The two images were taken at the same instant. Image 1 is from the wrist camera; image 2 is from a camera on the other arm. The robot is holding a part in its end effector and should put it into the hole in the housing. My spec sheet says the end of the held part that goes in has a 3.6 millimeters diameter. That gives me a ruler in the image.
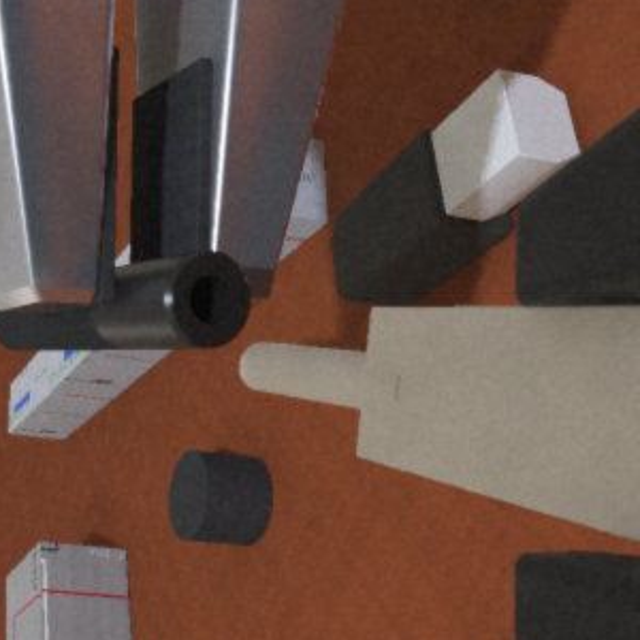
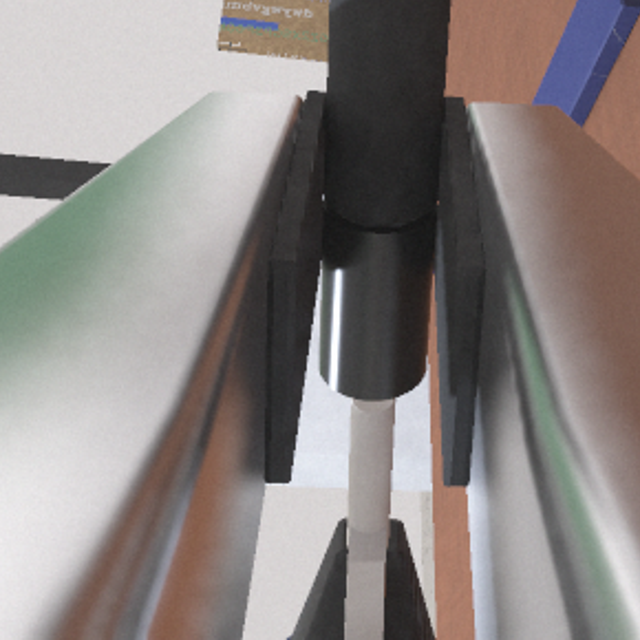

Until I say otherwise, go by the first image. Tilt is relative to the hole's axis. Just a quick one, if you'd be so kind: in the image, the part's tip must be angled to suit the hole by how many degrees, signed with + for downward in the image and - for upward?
+4.2°

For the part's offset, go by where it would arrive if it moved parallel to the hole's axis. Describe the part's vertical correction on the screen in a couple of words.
Move it up
